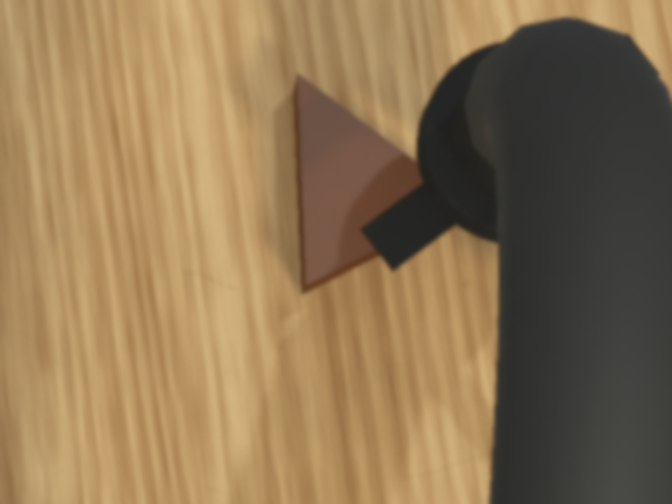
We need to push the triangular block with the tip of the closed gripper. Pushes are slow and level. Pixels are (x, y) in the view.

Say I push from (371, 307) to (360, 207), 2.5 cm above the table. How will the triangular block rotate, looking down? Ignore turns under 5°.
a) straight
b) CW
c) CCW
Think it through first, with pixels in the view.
In the view, it goes mostly up.
The center of mass is at (354, 193). Projected to the push's height, it's at (355, 189).
The push's line passes through the center of mass.
Pushing up, through the center of mass, slides it with almost no turn.
Answer: a
